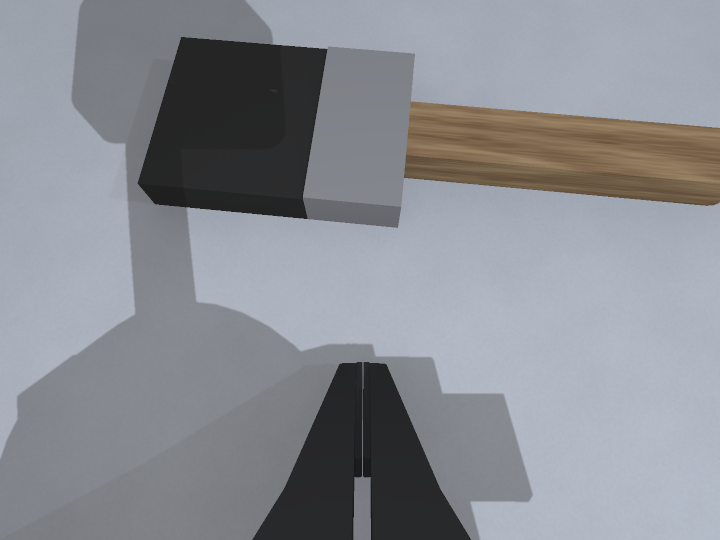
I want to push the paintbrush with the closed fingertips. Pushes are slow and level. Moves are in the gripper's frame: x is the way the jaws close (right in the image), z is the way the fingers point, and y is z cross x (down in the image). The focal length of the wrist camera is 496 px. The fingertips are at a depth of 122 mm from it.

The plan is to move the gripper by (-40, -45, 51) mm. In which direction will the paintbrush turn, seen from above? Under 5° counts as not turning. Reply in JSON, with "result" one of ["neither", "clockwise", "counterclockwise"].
{"result": "clockwise"}

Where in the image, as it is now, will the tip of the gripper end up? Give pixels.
(227, 136)
